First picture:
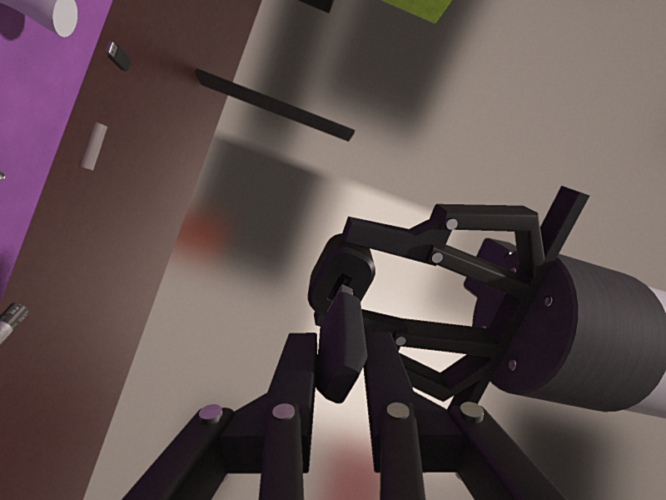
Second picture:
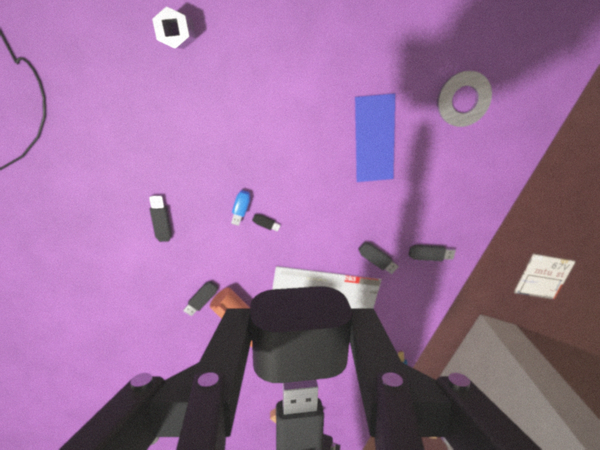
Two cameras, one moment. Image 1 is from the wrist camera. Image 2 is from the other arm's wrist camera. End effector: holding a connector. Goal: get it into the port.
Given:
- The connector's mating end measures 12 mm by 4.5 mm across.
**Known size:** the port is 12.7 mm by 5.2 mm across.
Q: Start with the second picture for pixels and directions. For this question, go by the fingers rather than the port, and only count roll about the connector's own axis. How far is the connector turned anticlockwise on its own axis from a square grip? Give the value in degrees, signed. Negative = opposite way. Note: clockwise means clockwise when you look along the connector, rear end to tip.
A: -27
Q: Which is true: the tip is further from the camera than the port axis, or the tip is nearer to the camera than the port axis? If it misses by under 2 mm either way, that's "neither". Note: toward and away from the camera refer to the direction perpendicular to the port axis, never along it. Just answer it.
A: neither
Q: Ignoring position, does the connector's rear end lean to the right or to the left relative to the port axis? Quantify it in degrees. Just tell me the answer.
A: 0 degrees
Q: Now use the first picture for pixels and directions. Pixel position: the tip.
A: (339, 299)
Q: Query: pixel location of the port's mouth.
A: (339, 288)
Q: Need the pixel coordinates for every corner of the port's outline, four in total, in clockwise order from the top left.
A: (340, 272), (352, 278), (338, 304), (326, 299)
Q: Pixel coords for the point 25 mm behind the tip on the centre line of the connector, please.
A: (340, 333)
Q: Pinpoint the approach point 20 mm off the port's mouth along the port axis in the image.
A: (340, 311)
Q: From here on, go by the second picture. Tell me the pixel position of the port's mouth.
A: (302, 358)
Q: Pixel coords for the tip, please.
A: (300, 383)
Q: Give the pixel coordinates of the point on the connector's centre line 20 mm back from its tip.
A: (299, 422)
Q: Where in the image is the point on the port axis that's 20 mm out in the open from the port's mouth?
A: (301, 401)
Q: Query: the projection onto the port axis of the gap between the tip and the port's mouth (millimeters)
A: 11.7 mm
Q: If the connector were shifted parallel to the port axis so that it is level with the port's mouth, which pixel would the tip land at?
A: (301, 358)
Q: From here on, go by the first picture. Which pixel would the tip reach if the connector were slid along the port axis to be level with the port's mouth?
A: (339, 287)
